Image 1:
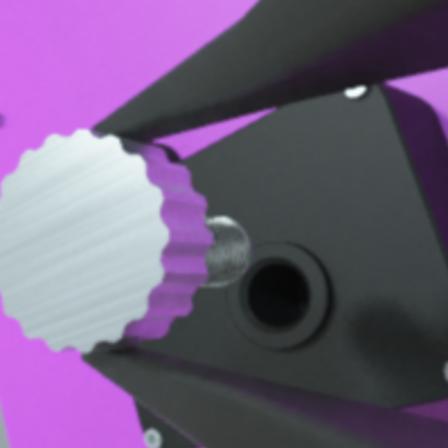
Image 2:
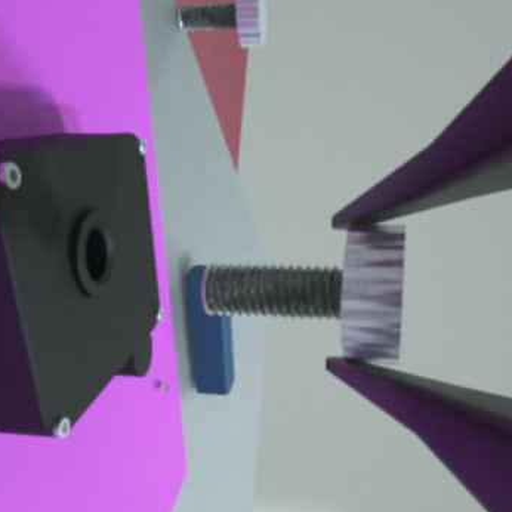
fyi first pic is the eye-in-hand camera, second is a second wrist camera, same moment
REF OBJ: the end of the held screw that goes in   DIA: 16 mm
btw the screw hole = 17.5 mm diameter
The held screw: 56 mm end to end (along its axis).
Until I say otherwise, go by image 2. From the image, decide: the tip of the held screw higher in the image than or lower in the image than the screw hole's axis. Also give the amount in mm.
10 mm lower
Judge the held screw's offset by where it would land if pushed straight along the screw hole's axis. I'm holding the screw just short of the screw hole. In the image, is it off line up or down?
down
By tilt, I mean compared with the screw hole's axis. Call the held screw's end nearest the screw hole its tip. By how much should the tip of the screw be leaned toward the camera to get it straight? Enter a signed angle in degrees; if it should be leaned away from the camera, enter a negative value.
7°
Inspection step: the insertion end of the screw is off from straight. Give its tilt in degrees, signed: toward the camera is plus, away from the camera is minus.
-7°
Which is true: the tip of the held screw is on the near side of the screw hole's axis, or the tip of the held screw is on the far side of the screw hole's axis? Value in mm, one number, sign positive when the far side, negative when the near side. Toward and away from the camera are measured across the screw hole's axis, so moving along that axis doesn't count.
-9
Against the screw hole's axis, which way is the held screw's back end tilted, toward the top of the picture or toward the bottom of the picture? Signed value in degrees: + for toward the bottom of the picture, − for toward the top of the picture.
0
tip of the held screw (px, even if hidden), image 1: (218,252)
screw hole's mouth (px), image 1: (273,295)
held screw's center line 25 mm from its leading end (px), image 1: (161,248)
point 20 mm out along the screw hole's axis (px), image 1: (231,295)
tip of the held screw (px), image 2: (210,289)
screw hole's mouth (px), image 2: (100,254)
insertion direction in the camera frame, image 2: [-0.99, -0.04, 0.14]
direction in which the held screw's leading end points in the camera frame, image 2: [-0.96, -0.05, 0.26]
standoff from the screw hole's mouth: 40 mm
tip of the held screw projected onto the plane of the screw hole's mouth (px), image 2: (87,285)
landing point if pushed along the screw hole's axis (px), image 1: (305,257)
